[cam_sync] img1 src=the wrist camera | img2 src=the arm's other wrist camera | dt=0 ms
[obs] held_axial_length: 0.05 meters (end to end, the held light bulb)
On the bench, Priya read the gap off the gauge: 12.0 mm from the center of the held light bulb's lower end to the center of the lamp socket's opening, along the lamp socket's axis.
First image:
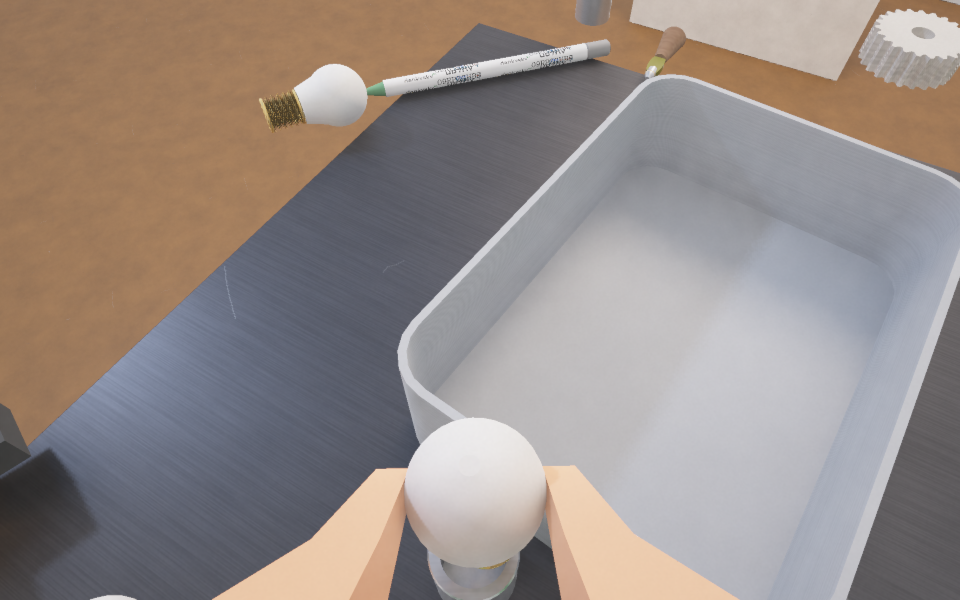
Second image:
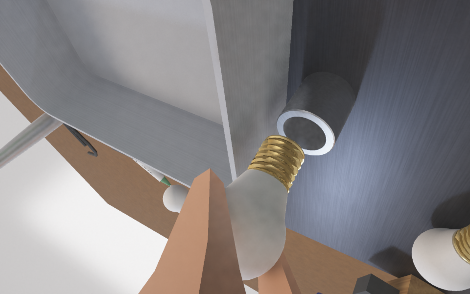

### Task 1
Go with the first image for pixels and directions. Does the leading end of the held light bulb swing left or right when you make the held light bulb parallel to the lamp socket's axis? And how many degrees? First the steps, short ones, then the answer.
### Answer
Leading end at [486, 535]
30 mm back along its center line: [477, 498]
If it were straight, that would be at [485, 498]
The difference has a component of 8.1 px left
At about 4.75 px/mm, that's 8.1 / 4.75 = 1.7 mm
Its tail end leans asin(1.7 / 30) = 3° that way, so its leading end points right
Answer: Left, 3°
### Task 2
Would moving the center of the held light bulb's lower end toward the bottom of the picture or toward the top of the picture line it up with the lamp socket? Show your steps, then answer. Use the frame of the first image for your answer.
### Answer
Leading end at [486, 535], lamp socket at [473, 551]
Gap along the axis ≈ 12.0 mm
Pushed straight in, it lands at [486, 546]
Its miss has a component of 4.5 px toward the top of the picture
Scale that way ≈ 3.96 px/mm
Offset = 4.5 / 3.96 = 1.1 mm
Answer: Down
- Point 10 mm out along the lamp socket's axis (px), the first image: [472, 541]
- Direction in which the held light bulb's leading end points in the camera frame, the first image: [0.06, 0.58, 0.81]
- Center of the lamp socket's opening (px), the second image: [303, 134]
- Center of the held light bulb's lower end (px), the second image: [284, 149]
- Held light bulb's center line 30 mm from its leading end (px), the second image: [247, 216]
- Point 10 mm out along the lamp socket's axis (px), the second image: [293, 151]
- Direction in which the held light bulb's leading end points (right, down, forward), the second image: [0.48, -0.73, 0.49]
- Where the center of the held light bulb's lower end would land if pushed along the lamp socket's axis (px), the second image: [297, 128]
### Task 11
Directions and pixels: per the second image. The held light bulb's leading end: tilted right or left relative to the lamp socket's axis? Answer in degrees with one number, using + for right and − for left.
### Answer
-3
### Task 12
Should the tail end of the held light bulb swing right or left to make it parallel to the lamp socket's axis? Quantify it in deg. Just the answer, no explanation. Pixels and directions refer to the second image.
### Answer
Left, 3°
